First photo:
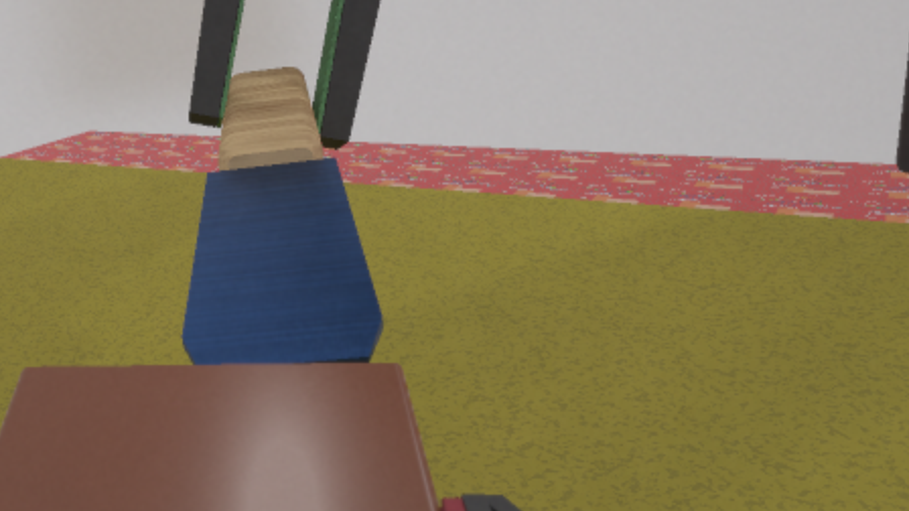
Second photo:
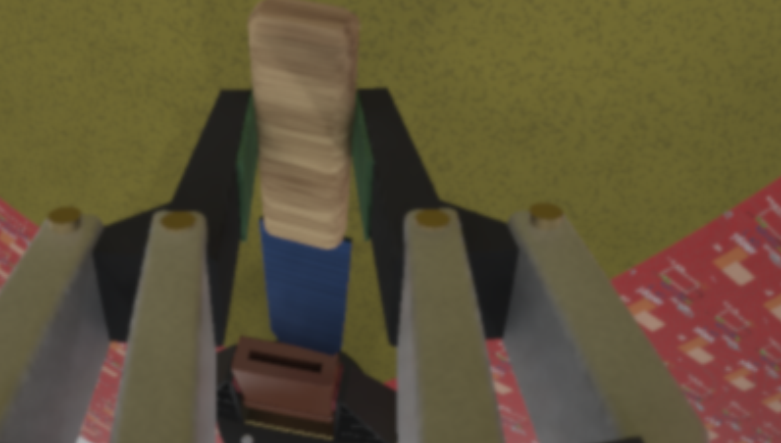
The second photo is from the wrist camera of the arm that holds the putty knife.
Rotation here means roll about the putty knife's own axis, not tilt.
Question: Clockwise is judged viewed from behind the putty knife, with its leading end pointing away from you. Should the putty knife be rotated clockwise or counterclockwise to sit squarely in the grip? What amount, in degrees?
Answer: Counterclockwise, 18°

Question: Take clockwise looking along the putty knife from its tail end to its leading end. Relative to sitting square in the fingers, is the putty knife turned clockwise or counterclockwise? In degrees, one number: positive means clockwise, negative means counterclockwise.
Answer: 18

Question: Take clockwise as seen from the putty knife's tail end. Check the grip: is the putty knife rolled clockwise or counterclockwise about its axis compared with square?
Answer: Clockwise

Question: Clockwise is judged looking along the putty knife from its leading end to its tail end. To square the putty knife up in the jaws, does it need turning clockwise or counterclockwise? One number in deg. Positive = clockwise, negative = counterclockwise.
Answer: 18
